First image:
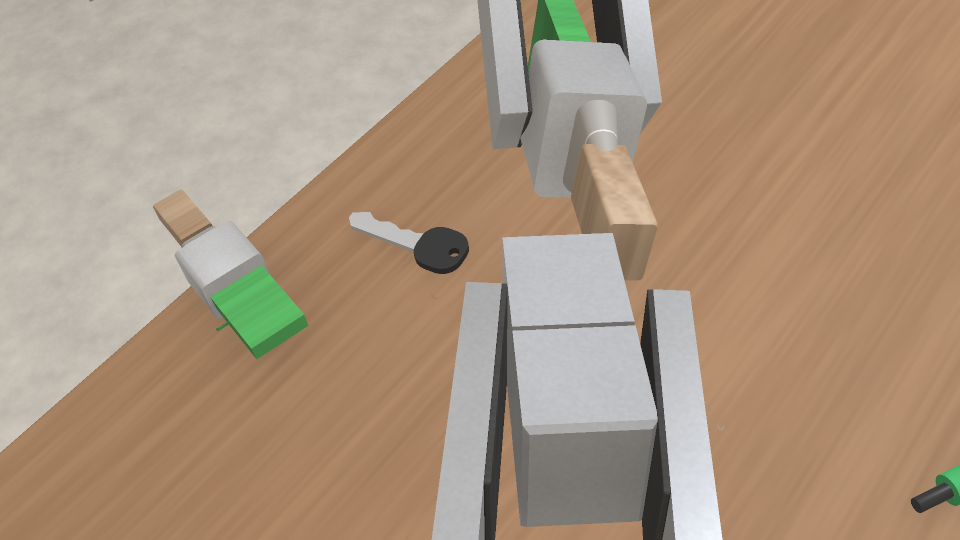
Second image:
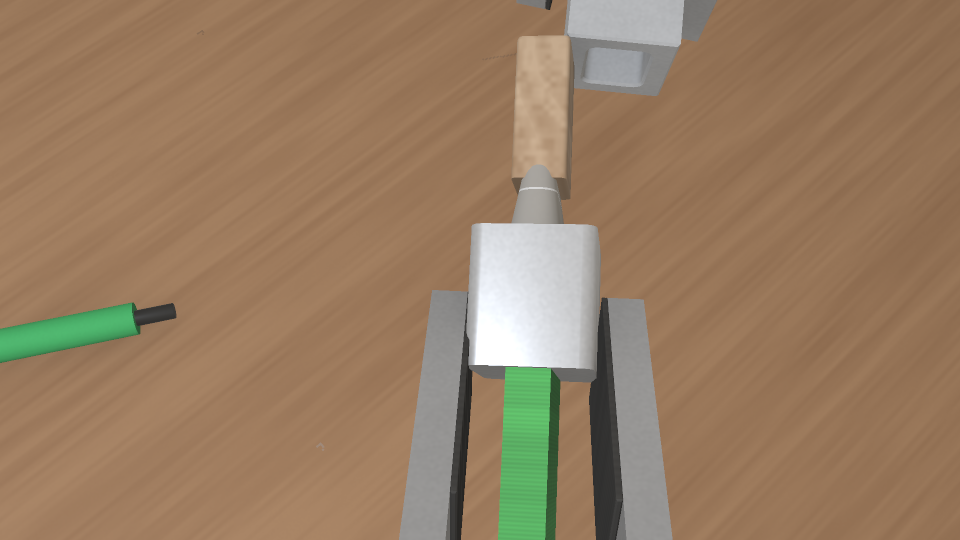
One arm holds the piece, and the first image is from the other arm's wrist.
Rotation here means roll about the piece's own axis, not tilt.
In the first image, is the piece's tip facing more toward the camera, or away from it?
toward
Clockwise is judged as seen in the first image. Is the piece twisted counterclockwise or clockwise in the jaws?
clockwise
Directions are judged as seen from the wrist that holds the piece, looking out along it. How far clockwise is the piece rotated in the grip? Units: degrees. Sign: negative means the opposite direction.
-7
